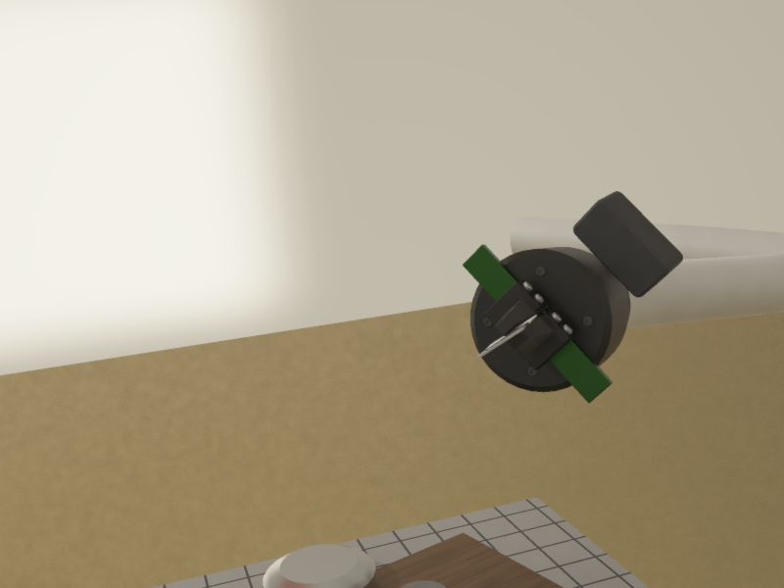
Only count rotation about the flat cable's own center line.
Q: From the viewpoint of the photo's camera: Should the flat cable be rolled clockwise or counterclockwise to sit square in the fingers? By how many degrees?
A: 10.2 degrees counterclockwise
